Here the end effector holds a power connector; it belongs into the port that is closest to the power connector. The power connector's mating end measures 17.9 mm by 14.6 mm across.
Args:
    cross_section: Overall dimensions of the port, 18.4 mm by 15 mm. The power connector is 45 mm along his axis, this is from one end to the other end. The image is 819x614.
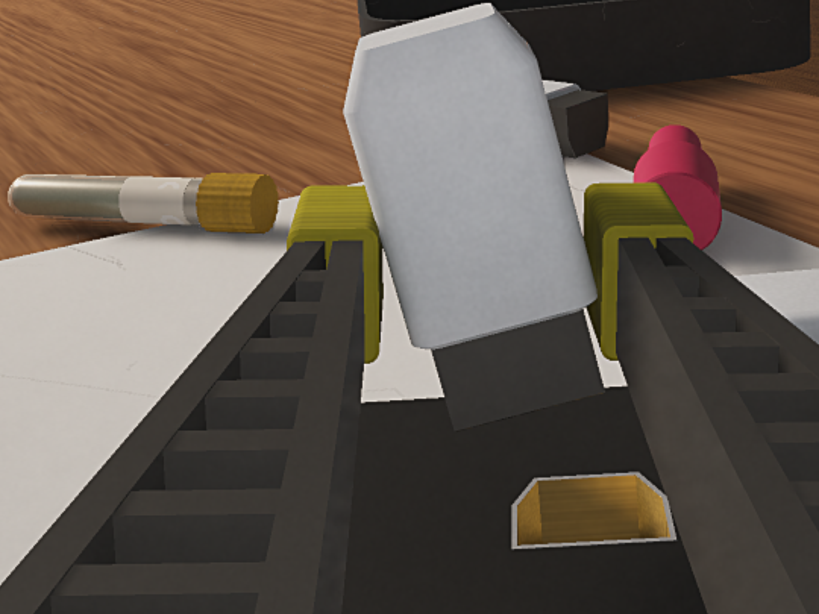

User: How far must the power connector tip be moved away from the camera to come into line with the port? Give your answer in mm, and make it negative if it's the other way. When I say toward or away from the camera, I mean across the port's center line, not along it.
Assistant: 3.8

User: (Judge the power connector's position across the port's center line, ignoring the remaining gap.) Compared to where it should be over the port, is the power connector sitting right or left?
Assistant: left

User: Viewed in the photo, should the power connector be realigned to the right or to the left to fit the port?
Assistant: Right

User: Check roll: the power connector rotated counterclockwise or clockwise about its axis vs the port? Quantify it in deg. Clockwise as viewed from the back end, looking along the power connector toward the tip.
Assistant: 4° counterclockwise

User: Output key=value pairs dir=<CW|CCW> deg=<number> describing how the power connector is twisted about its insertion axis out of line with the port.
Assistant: dir=CCW deg=4

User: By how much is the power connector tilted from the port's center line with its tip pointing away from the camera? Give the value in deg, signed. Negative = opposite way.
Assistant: -2

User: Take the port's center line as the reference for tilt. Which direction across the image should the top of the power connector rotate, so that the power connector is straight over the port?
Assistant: Right

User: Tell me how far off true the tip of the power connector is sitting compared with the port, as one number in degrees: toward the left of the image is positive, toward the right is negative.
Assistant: -10°

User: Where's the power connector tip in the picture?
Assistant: [525, 388]

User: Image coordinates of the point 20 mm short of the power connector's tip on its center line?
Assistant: [482, 233]

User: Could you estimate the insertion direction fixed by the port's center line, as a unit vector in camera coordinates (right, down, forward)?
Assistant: [0.09, 0.97, 0.24]

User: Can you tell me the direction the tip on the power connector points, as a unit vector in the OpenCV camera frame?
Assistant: [0.26, 0.95, 0.19]

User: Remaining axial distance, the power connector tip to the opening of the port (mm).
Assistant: 18.8 mm

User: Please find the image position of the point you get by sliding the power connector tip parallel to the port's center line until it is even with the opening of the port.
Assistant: [536, 527]
